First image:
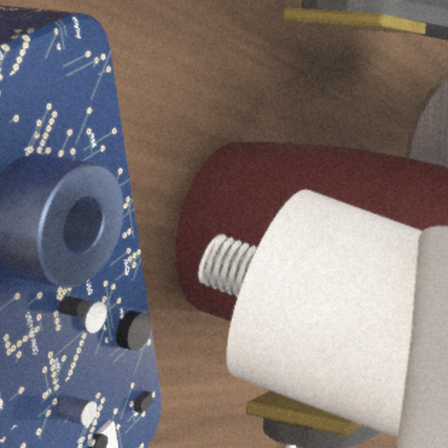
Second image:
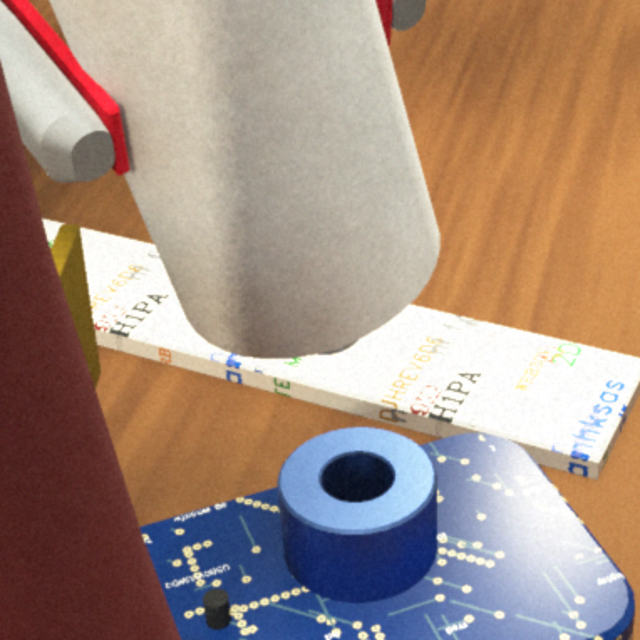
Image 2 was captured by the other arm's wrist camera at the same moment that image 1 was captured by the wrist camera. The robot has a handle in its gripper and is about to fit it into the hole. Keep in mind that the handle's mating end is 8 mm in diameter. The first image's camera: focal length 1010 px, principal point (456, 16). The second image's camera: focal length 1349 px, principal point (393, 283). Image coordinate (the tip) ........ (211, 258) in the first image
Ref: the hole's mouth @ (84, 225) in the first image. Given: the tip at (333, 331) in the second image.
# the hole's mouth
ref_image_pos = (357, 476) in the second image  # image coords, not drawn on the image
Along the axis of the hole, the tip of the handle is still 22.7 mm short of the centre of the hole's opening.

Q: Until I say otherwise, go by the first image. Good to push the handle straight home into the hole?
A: Not yet. Swing the handle's back end 9° up in the image and 11° toward the camera, pivoting on its tip. Shift the handle 1.4 mm up in the image and 1.8 mm toward the camera. Then push it straight in.
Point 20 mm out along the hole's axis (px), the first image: (192, 245)
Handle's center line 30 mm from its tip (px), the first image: (394, 325)
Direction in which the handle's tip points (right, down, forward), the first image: [-0.94, -0.28, 0.19]
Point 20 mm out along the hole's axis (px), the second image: (350, 343)
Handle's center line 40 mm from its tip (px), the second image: (227, 31)
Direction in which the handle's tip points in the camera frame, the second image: [0.22, 0.72, 0.65]
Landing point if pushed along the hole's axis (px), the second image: (342, 484)
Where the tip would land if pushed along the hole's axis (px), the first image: (89, 235)

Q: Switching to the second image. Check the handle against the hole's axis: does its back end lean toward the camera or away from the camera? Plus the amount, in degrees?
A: Toward, 8°
